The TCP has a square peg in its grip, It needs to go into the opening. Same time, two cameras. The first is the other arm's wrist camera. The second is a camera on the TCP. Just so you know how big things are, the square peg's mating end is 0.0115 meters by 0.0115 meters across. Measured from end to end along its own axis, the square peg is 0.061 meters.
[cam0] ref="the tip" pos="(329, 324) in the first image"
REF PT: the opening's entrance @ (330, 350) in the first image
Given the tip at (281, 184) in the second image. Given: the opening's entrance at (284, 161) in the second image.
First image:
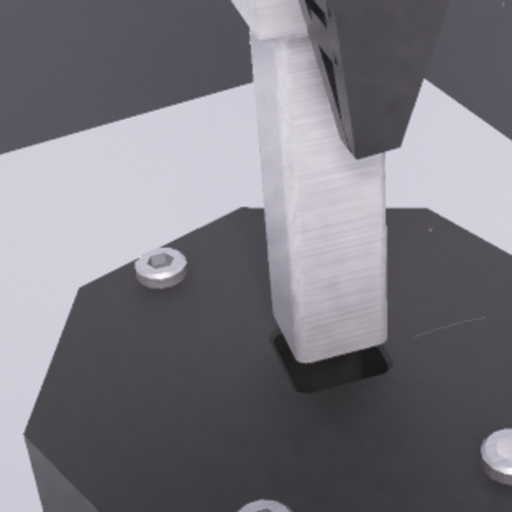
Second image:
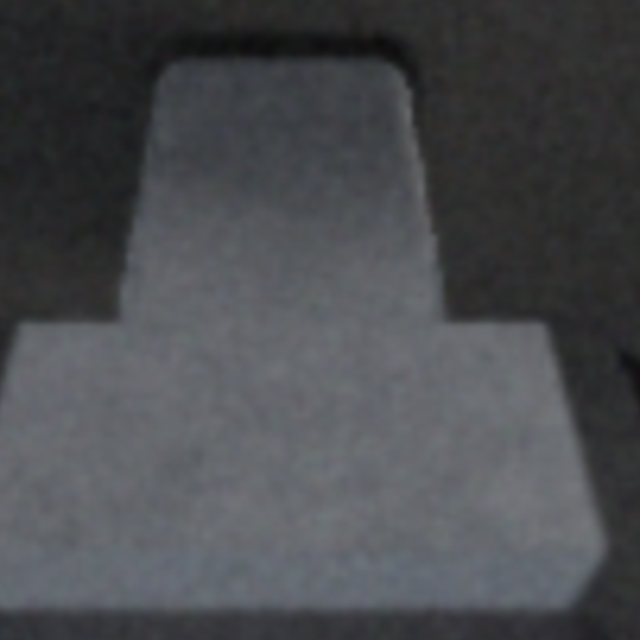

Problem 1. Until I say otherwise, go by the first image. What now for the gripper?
It's lined up and straight, so slide it straight in.
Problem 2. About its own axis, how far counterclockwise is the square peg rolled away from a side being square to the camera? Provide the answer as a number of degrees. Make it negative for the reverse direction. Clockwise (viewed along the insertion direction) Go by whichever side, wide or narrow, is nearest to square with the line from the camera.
17
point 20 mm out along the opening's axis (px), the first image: (323, 215)
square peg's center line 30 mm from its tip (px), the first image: (318, 105)
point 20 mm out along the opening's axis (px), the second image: (284, 298)
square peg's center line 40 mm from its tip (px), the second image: (282, 543)
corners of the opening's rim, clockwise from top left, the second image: (159, 38), (409, 38), (408, 284), (159, 284)
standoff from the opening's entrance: 4 mm
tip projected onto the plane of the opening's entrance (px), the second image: (281, 160)
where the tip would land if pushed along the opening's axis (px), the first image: (330, 349)
